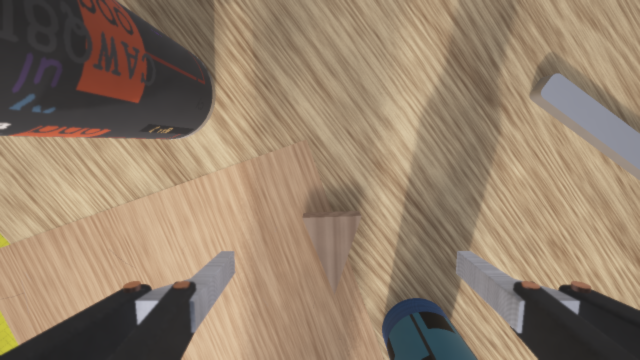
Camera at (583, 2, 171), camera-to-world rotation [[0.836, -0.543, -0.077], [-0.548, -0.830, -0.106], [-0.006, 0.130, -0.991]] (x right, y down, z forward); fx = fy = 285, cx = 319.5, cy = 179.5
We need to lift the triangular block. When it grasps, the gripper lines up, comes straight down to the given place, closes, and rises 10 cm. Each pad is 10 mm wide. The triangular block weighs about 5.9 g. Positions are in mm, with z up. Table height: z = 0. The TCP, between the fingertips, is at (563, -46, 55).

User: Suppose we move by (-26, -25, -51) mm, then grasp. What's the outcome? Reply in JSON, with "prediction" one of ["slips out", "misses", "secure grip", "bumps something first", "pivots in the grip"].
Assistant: {"prediction": "secure grip"}

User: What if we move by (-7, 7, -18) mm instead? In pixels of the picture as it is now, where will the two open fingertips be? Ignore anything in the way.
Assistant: (226, 242) and (419, 242)

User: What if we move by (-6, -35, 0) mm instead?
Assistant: (270, 332) and (484, 332)

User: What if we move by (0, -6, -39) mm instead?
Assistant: (262, 243) and (430, 243)

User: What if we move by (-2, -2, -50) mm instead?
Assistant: (259, 231) and (416, 231)

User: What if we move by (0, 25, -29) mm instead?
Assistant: (224, 201) and (406, 201)

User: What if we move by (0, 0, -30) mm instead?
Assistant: (252, 238) and (429, 238)
